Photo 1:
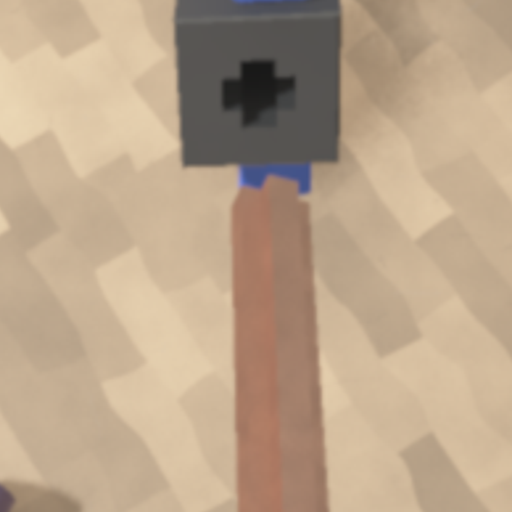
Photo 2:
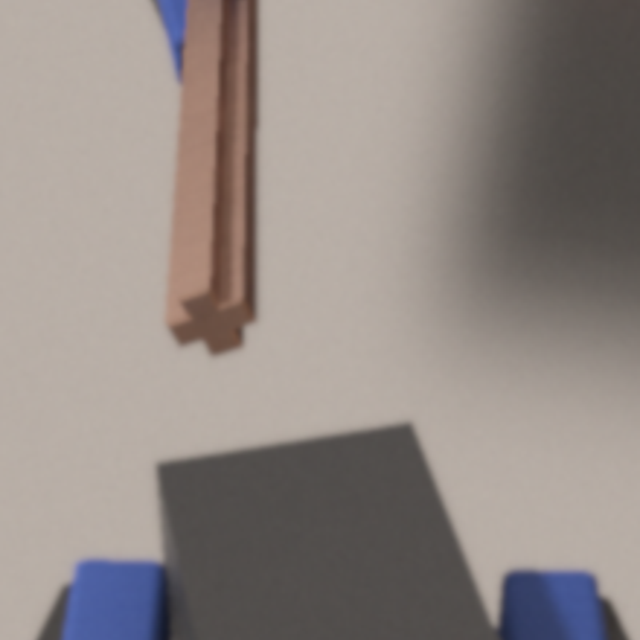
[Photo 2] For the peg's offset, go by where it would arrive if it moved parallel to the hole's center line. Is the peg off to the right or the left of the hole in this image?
The left
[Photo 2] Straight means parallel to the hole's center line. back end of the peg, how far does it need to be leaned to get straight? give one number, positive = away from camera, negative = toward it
-4°
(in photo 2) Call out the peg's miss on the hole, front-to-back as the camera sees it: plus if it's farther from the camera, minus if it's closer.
+1.4 mm
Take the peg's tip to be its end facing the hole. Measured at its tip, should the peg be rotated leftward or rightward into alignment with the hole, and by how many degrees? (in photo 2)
Rightward, 11°
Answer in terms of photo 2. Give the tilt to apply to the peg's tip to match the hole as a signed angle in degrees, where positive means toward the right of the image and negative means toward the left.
+11°
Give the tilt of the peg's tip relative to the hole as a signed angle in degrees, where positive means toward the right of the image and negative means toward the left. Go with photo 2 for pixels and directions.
-11°
